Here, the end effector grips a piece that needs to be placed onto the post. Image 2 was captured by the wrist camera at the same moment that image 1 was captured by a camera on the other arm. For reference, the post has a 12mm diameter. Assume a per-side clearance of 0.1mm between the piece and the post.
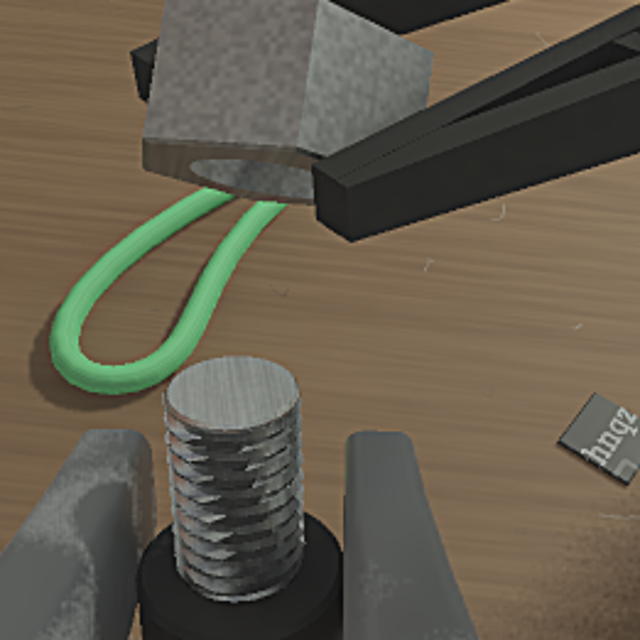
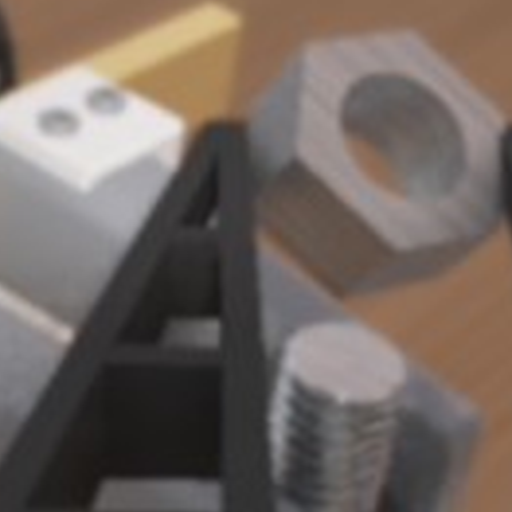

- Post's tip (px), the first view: (232, 388)
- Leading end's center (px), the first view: (271, 180)
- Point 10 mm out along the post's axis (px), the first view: (226, 281)
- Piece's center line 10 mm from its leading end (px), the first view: (290, 51)
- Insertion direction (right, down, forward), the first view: [0.00, 0.91, 0.40]
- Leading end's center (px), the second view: (344, 191)
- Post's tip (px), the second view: (346, 359)
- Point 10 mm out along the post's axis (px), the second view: (368, 272)
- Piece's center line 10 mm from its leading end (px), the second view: (403, 137)
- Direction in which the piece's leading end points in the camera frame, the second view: [-0.41, 0.44, 0.80]
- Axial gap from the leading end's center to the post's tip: 19 mm
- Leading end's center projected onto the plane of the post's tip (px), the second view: (304, 366)
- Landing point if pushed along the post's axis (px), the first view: (277, 401)
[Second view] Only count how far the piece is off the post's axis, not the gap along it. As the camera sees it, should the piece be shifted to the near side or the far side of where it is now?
the far side
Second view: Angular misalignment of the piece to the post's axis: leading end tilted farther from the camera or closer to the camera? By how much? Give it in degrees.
Farther, 22°
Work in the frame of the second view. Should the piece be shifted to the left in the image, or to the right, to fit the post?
It should be shifted to the right.
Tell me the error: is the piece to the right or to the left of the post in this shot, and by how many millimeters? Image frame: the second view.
To the left, 4 millimeters
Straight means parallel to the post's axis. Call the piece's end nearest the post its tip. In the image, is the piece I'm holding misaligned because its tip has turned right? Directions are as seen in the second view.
No
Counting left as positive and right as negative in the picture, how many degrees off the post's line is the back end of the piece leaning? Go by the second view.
-22°
